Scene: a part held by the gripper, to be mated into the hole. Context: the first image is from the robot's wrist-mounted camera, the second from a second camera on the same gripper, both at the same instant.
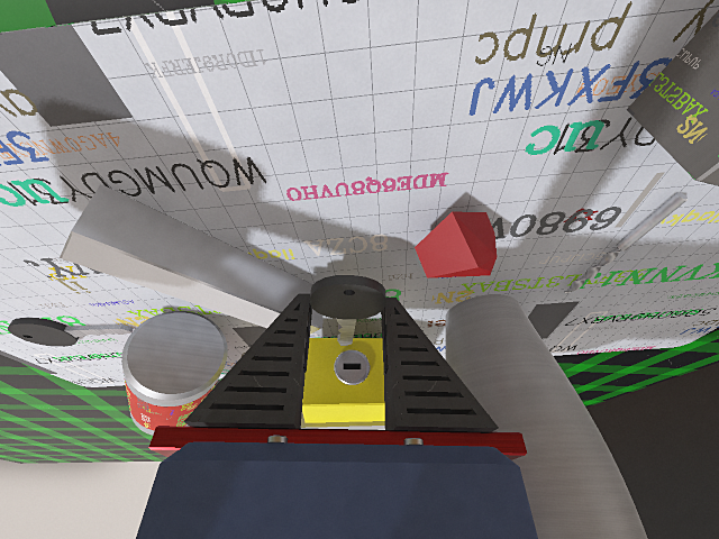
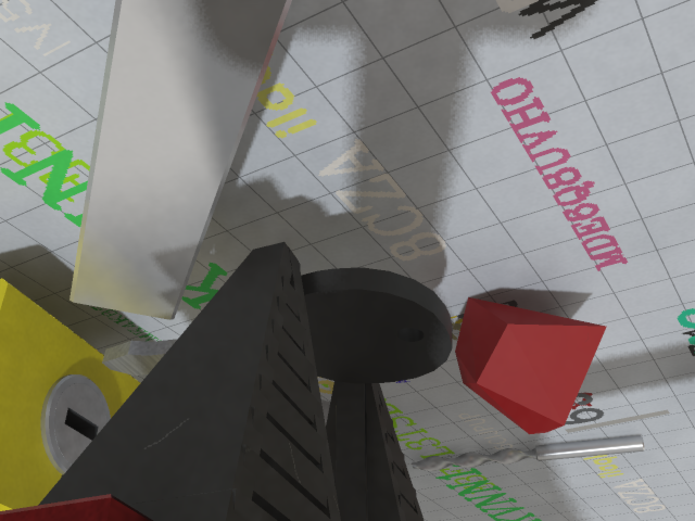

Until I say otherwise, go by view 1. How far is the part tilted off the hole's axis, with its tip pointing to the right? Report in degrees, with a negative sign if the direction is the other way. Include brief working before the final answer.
Tip at [343, 343]
50 mm back along its center line: [348, 292]
If it were straight, that would be at [348, 285]
The difference has a component of 1.1 px to the right
At about 2.81 px/mm, that's 1.1 / 2.81 = 0.4 mm
Its rear end leans asin(0.4 / 50) = 0° that way
Answer: 0

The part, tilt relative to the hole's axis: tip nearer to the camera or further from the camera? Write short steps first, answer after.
Tip at [343, 343]
50 mm back along its center line: [348, 292]
If it were straight, that would be at [348, 285]
The difference has a component of 7.5 px nearer to the camera
At about 2.35 px/mm, that's 7.5 / 2.35 = 3.2 mm
Its rear end leans asin(3.2 / 50) = 4° that way, so its tip points further from the camera
Answer: further

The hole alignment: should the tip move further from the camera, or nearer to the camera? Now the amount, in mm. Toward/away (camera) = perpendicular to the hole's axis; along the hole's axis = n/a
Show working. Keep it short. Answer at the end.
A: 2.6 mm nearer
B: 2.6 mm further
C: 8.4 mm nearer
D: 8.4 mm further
View 1: tip at [343, 343], hole at [352, 366]
View 2: tip at [108, 359], hole at [81, 425]
Let g be the gap along the axis, d the offset away from view 1's camera, and s the offset to the right in view 1
s ≈ -5.7 mm
In view 1 it looks 9.9 mm out along the axis: 0.35 g + 0.94 d + 0.05 s = 9.9
In view 2 it looks 5.3 mm out along the axis: 0.8 g + 0.35 d + 0.49 s = 5.3
Solving: g = 6.4 mm, d = 8.4 mm
Answer: C

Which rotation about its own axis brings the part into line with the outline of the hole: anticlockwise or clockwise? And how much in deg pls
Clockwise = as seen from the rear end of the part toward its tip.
anticlockwise, 2°

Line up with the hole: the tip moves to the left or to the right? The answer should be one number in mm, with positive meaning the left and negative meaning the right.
-5.7

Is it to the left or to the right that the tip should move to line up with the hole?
right
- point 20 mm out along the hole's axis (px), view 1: [355, 349]
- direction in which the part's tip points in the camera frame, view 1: [-0.08, 0.52, 0.85]
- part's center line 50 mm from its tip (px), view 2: [388, 326]
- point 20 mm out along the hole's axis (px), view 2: [185, 409]
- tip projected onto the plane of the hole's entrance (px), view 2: [76, 365]
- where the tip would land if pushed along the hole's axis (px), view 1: [342, 348]

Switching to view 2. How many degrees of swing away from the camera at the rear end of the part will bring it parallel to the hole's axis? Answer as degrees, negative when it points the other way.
2

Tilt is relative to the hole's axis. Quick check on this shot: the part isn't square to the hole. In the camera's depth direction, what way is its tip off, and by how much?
Away from the camera, 2°
